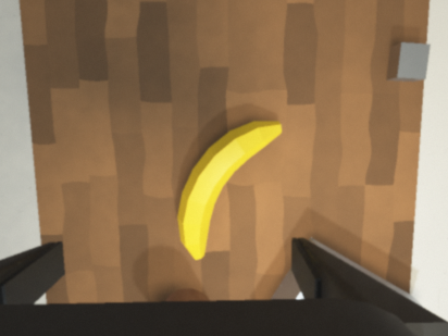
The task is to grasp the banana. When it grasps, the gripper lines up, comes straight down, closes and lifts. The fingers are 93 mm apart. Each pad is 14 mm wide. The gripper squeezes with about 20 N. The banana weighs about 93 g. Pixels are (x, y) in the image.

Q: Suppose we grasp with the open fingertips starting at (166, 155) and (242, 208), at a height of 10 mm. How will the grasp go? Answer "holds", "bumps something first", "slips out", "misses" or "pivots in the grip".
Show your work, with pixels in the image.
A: Way in: clear.
The fingers overlap it by 20 mm from their tips.
Width at the pads: 35 mm
Once gripped, the pads press on it about 5° from head-on.
Weight: about 93 g
Center of mass: (215, 181), 10 mm horizontally from the middle of where it's gripped
The pads can hold that.
Answer: holds
